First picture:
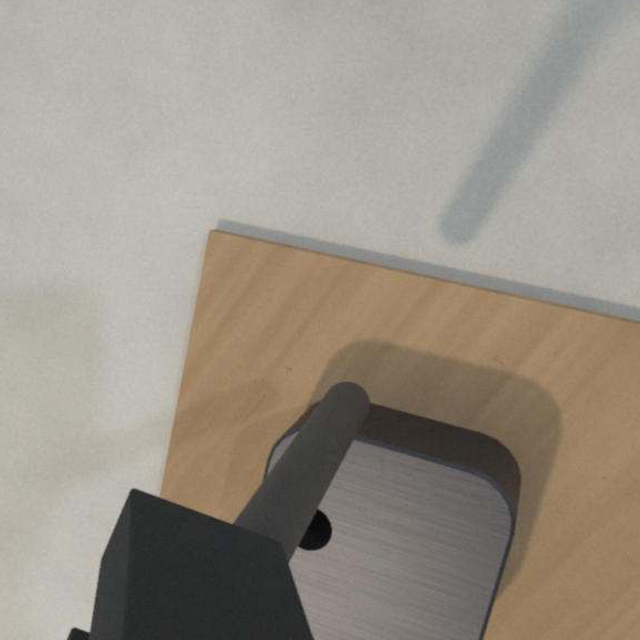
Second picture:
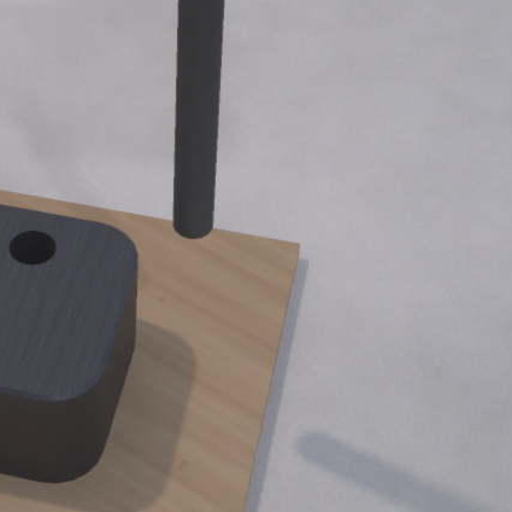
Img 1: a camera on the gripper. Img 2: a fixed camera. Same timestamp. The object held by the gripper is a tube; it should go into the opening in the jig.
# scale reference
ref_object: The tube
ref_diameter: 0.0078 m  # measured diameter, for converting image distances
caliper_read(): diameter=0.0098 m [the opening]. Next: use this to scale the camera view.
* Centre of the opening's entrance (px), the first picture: [308, 528]
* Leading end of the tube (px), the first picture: [347, 402]
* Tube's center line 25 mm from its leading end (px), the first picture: [321, 444]
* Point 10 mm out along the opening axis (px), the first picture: [296, 545]
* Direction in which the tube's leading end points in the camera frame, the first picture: [0.39, -0.21, 0.90]
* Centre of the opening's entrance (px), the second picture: [32, 247]
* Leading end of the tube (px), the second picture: [193, 223]
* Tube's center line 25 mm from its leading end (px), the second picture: [196, 129]
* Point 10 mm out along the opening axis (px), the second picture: [31, 213]
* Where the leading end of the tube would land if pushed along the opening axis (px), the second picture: [188, 293]
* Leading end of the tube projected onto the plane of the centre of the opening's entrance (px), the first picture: [367, 379]

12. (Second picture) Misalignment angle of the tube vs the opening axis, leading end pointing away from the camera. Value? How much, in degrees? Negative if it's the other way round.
2

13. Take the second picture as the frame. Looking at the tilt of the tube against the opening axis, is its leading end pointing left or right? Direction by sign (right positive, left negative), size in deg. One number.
1

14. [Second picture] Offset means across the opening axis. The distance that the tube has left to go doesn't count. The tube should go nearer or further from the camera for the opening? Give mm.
Further, 12.0 mm.

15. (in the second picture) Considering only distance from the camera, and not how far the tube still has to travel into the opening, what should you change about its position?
Move it farther from the camera

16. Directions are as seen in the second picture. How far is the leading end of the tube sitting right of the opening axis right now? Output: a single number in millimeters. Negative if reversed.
31.8

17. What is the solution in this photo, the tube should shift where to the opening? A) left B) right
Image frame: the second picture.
A
